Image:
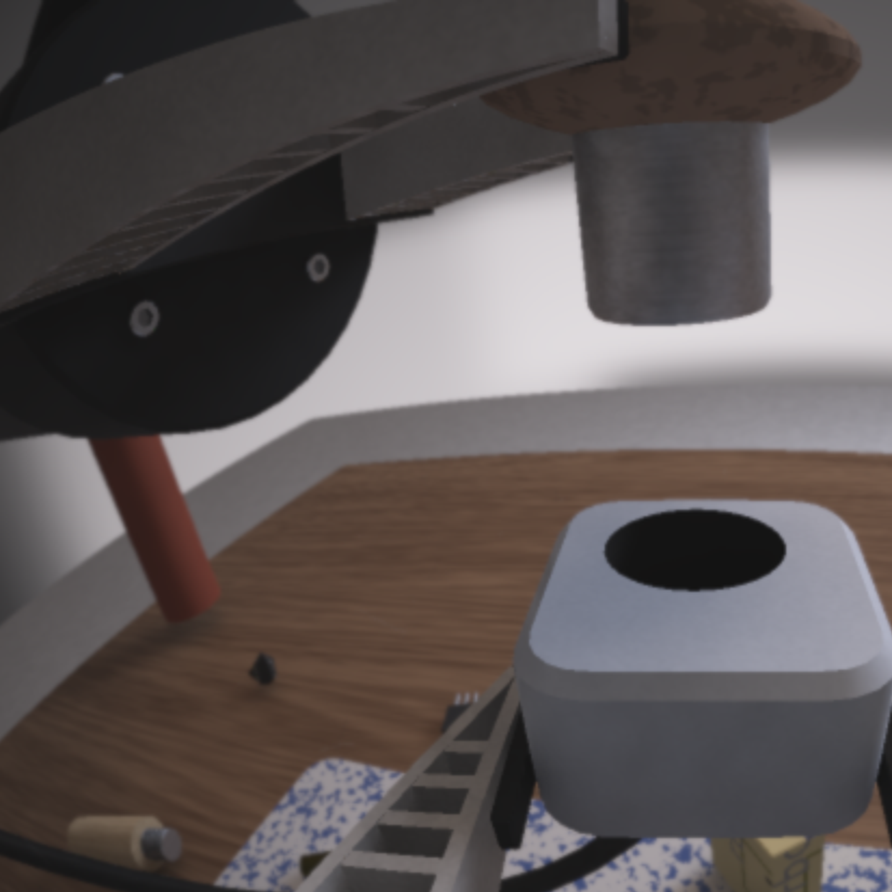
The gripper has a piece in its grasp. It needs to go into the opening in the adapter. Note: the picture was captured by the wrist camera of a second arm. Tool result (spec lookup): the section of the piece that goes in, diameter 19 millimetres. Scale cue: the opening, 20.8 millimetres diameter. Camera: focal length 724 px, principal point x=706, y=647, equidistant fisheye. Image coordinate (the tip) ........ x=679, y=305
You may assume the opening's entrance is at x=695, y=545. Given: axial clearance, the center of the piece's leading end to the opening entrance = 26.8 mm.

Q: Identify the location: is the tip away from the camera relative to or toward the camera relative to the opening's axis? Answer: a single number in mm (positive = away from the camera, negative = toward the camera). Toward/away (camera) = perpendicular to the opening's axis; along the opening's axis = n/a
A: 3.0
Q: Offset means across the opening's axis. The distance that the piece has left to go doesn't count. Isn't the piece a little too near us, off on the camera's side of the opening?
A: No
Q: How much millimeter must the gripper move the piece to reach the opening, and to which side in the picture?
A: 1.4 mm to the right
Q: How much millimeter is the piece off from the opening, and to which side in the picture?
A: 1.4 mm to the left
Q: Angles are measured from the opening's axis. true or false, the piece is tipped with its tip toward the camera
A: false
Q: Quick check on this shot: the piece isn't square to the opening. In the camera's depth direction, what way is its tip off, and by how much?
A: Away from the camera, 5°
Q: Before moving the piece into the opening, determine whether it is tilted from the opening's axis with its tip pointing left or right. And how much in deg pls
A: right, 2°
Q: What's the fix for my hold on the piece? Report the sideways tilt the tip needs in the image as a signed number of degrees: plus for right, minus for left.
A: -2°
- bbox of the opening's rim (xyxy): [604, 509, 786, 590]
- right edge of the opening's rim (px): x=785, y=544
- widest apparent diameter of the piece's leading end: 174 px
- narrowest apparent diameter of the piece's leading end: 35 px
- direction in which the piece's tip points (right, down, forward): [0.04, 0.77, 0.63]
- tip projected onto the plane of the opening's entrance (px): x=683, y=534
